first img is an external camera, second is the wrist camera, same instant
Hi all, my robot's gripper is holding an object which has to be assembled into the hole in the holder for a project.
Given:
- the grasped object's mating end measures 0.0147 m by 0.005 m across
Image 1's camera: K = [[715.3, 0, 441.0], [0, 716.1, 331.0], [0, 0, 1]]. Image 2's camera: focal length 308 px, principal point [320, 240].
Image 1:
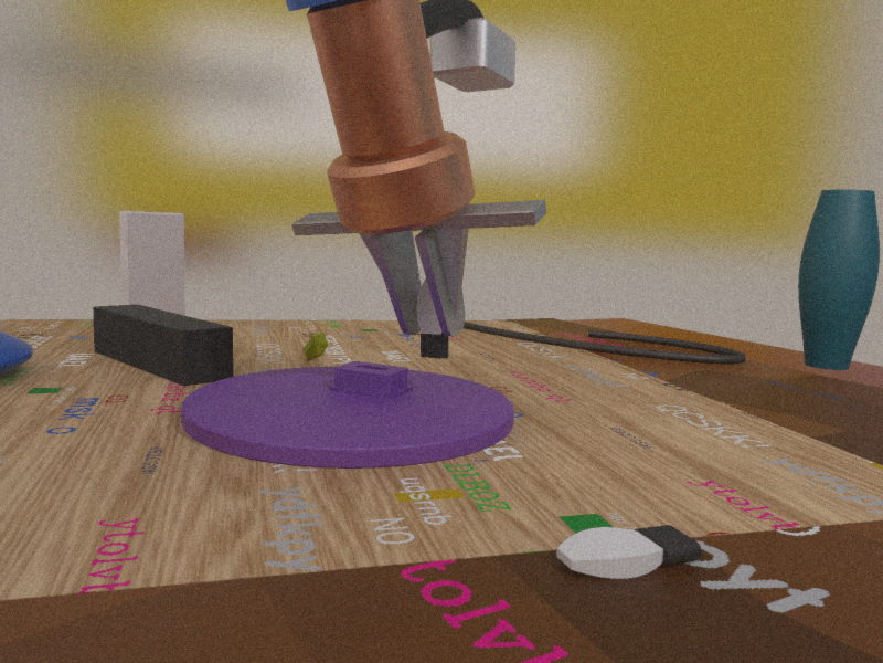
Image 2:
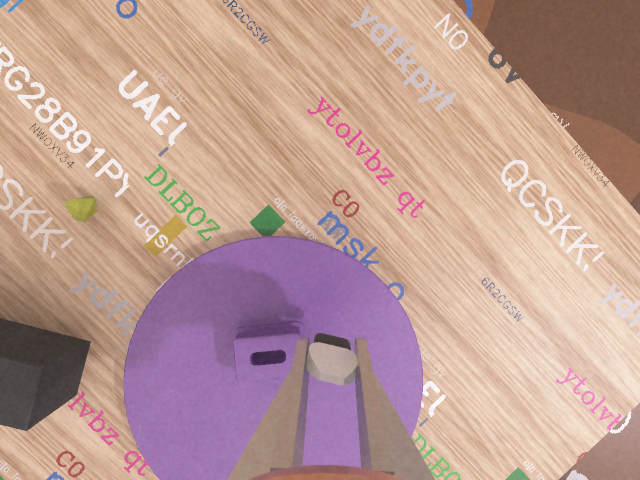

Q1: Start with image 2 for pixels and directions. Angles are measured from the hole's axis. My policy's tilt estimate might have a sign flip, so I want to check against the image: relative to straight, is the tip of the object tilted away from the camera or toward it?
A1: The tip is tilted away from the camera.

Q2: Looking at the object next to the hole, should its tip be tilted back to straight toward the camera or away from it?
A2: Its tip should be tilted back toward the camera.

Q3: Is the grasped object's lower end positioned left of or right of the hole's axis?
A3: Right

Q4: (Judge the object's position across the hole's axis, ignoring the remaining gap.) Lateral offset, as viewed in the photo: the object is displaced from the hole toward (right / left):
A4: Right

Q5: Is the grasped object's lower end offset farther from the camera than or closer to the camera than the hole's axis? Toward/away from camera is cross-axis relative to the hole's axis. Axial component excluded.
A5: Closer

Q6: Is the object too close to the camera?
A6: Yes.

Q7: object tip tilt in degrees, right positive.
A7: 4.5

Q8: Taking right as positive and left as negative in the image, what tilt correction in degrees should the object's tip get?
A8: -4.5°

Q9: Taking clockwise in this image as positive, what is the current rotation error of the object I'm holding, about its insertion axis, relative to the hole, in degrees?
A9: +17.1°

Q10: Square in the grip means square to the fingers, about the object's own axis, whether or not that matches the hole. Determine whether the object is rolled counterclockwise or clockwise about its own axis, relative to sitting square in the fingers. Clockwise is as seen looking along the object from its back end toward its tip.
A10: Clockwise

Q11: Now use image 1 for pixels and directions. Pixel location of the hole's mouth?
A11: [371, 367]

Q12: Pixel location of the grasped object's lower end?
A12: [434, 357]

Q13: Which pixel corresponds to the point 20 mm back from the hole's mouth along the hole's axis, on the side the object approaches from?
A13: [373, 324]

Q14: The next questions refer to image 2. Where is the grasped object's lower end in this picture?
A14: [331, 341]

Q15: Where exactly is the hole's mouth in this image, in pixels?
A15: [268, 357]

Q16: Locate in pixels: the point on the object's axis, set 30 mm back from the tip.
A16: [331, 370]

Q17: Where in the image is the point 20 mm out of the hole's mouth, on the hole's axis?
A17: [260, 380]

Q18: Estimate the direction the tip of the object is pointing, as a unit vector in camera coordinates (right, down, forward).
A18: [0.04, 0.02, 1.00]

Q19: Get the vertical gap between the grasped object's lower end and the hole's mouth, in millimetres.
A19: 6.6 mm

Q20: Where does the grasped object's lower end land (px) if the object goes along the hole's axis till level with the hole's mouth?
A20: [330, 335]

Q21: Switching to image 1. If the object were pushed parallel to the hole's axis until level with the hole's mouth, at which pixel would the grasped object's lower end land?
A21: [433, 371]

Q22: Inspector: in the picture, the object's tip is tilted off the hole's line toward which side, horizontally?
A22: Right

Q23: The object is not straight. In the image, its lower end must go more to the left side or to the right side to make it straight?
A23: left
